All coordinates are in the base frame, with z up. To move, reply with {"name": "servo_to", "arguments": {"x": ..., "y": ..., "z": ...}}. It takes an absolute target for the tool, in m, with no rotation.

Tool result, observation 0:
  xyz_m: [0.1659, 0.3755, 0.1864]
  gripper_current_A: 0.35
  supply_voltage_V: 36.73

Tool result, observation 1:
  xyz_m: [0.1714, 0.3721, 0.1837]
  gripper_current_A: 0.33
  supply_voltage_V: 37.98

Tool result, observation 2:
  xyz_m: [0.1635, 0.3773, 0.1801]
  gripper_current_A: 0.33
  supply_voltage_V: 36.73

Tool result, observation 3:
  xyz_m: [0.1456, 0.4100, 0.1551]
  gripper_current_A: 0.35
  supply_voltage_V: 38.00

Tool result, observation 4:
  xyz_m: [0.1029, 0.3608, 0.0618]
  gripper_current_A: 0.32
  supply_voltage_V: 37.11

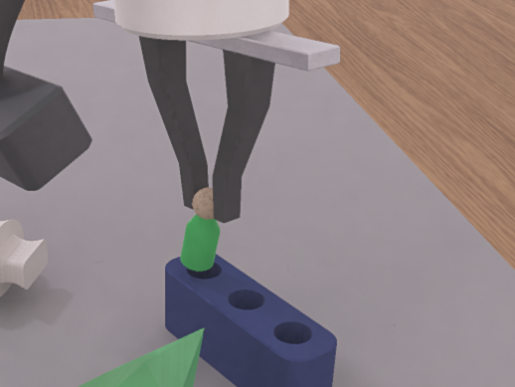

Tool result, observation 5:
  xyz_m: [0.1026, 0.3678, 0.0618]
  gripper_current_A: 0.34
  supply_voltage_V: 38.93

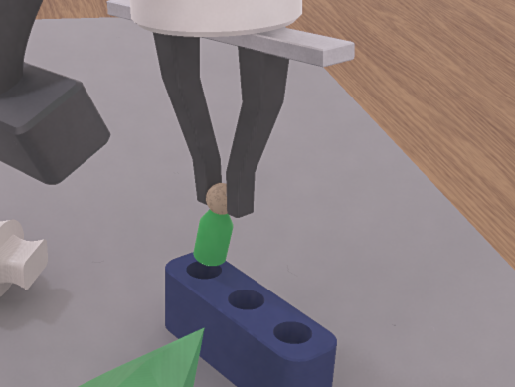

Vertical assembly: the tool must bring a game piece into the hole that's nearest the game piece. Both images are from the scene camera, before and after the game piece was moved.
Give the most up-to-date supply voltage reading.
38.93 V

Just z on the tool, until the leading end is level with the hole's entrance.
{"name": "servo_to", "arguments": {"x": 0.1026, "y": 0.3678, "z": 0.0567}}

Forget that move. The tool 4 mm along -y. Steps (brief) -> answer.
Now at [0.1026, 0.3678, 0.0618]
Move by [0.0000, -0.0040, 0.0000]
x: 0.1026 + 0.0000 = 0.1026
y: 0.3678 - 0.0040 = 0.3638
z: 0.0618 + 0.0000 = 0.0618
Final answer: {"name": "servo_to", "arguments": {"x": 0.1026, "y": 0.3638, "z": 0.0618}}
